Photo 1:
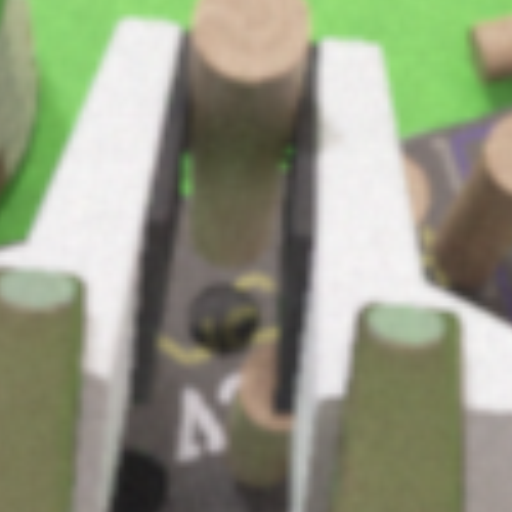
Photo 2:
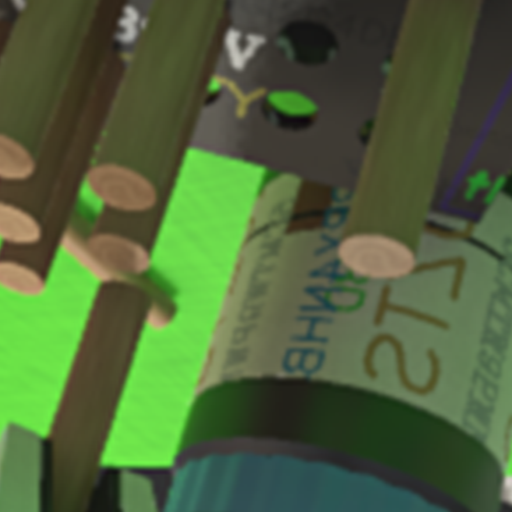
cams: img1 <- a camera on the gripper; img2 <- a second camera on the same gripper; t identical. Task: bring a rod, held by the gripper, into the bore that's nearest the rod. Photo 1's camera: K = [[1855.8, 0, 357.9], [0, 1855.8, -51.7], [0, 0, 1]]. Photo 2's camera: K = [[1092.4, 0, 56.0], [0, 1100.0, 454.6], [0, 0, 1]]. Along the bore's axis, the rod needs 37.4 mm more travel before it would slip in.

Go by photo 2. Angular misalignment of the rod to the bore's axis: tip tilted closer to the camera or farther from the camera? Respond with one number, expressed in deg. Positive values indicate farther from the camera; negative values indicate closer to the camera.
0

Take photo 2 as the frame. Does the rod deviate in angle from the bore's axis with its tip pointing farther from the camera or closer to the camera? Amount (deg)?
0 degrees

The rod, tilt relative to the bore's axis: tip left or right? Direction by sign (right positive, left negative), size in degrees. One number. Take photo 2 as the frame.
-1

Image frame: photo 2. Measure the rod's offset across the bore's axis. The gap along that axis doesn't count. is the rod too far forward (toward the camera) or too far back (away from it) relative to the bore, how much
too far back, 2 mm

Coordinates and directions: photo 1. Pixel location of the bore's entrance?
x=224, y=320

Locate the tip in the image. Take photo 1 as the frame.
x=230, y=227

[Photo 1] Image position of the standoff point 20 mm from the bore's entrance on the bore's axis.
x=230, y=281

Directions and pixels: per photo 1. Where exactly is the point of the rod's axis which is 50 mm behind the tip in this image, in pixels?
x=248, y=60

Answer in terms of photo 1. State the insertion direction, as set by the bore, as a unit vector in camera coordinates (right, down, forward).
[-0.10, 0.39, 0.91]

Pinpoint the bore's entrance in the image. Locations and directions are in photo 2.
x=193, y=87

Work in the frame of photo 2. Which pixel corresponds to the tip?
x=124, y=295

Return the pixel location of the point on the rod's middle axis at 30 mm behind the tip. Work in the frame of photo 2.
x=64, y=478

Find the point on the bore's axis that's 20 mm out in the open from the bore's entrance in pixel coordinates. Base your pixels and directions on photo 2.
x=156, y=192

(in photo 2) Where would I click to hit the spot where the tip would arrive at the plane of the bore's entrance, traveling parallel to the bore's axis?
x=194, y=95

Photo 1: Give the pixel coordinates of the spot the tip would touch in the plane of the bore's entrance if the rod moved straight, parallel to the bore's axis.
x=217, y=307
